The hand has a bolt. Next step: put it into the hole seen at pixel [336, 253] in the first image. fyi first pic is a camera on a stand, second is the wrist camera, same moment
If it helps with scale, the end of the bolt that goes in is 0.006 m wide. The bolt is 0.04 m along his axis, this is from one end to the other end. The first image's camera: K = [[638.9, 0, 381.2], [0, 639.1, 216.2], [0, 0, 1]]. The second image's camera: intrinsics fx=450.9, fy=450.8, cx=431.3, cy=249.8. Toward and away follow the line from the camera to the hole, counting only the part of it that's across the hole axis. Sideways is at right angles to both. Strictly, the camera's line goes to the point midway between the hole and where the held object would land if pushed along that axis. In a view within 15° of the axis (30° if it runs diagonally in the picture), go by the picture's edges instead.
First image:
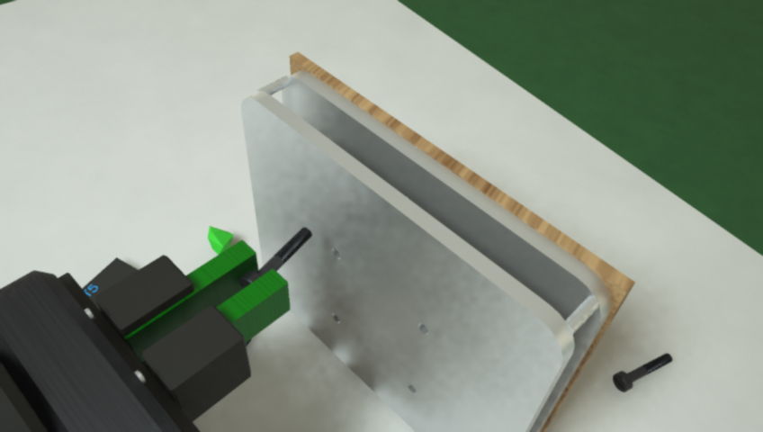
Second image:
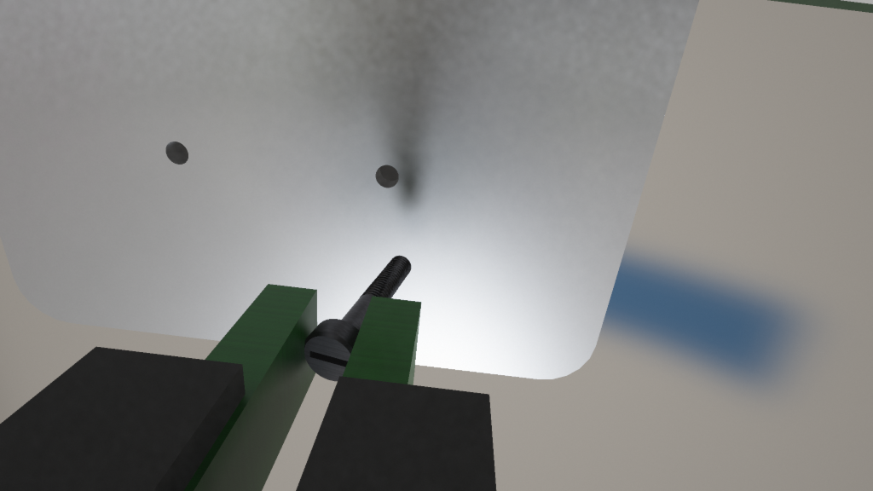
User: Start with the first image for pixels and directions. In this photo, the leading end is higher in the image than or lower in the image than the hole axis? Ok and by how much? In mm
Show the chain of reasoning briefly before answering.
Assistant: Leading end at (307, 231), hole at (336, 253)
Gap along the axis ≈ 11.7 mm
Pushed straight in, it lands at (326, 218)
Its miss has a component of 34.2 px up in the image
Scale that way ≈ 2.12 px/mm
Offset = 34.2 / 2.12 = 16.1 mm
Answer: higher, 16.1 mm
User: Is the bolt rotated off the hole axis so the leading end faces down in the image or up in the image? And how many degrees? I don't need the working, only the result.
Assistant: up, 9°
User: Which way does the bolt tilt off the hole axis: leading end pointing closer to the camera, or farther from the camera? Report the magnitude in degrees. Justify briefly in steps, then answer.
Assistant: If it were straight, the bolt would be seen about 66° from end-on
It's seen about 58° from end-on
Its back end leans 66 - 58 = 8° closer to the camera, so its leading end points farther from the camera
Answer: farther, 8°
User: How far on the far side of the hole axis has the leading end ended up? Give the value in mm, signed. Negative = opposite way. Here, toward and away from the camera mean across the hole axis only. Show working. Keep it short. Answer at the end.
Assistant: The first image: leading end at (307, 231), hole at (336, 253)
The second image: leading end at (401, 265), hole at (387, 176)
Let g be the gap along the axis, d the offset away from the first image's camera, and s the offset downward in the first image
s ≈ -16.1 mm
In the first image it looks 4.9 mm out along the axis: 0.91 g + 0.42 d + 0.01 s = 4.9
In the second image it looks 17.6 mm out along the axis: 0.3 g - 0.95 d - 0.08 s = 17.6
Solving: g = 11.8 mm, d = -13.5 mm
Answer: -13.5
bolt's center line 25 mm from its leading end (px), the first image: (271, 266)
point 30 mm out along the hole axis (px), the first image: (287, 288)
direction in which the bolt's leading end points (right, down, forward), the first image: [0.54, -0.58, 0.61]
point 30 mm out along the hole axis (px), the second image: (364, 213)
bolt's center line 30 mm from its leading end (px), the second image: (351, 329)
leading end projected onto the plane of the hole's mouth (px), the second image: (406, 247)
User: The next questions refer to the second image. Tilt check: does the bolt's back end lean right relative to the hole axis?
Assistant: no
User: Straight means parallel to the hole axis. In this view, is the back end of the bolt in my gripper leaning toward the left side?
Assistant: Yes
